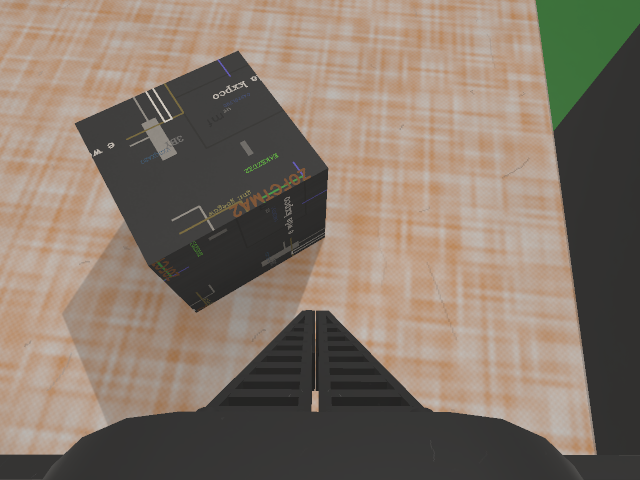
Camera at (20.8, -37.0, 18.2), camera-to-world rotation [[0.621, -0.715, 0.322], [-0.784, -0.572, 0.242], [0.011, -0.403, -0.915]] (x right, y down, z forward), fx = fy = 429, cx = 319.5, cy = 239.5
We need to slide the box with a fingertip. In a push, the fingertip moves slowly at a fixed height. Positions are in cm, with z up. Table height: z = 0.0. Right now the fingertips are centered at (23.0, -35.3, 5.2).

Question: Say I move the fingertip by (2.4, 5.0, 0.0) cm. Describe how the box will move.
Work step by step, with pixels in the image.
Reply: The push goes from (315, 327) to (247, 184).
In the image, it goes mostly up.
The center of mass is at (216, 188). Projected to the push's height, it's at (202, 154).
The push's line passes right of the center of mass.
Pushing up, right of the center of mass, turns it counterclockwise.
Answer: It slides, and turns counterclockwise by about 10° (seen from above).

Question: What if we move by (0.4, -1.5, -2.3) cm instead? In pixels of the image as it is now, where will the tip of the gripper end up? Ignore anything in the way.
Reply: (355, 359)

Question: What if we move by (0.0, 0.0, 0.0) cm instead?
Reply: (314, 328)

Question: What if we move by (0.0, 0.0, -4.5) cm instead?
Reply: (315, 351)

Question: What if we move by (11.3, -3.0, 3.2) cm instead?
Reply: (625, 74)
